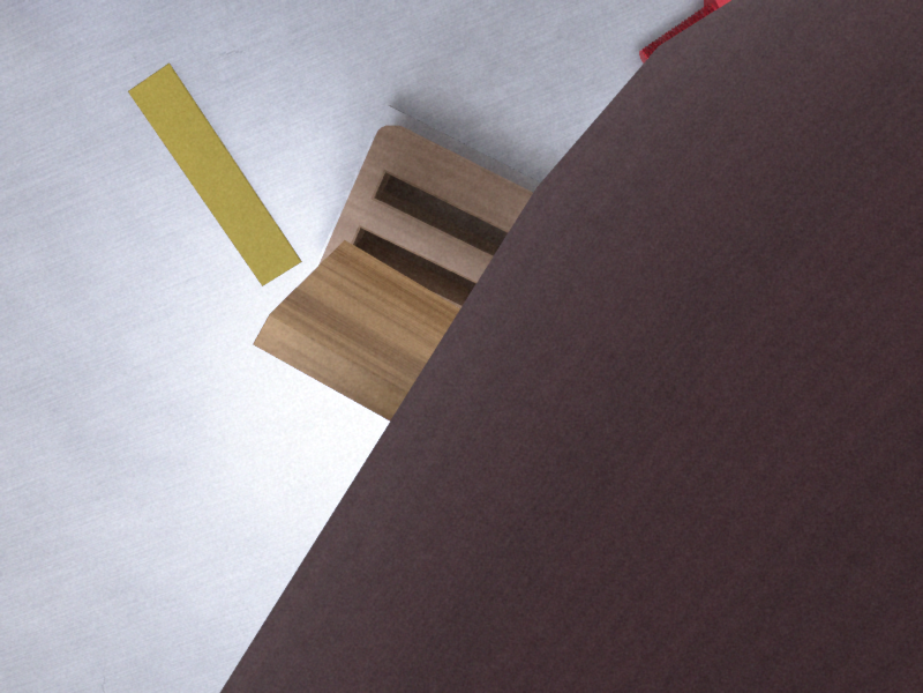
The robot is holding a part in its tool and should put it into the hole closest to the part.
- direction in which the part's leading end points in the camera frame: [0.00, -0.28, 0.96]
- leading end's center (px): [446, 312]
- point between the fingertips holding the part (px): [447, 398]
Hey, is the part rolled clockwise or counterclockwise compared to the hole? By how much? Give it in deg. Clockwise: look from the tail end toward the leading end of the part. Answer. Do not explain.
5° clockwise
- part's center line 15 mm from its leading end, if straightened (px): [445, 327]
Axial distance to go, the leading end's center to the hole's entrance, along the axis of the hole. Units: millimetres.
Can't tell exactly from nearly end-on: about 10 to 34 mm. A side view would settle it.
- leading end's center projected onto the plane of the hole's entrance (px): [448, 289]
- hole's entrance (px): [456, 288]
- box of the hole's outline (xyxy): [349, 227, 559, 347]
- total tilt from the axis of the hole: 0°
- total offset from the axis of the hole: 2.5 mm
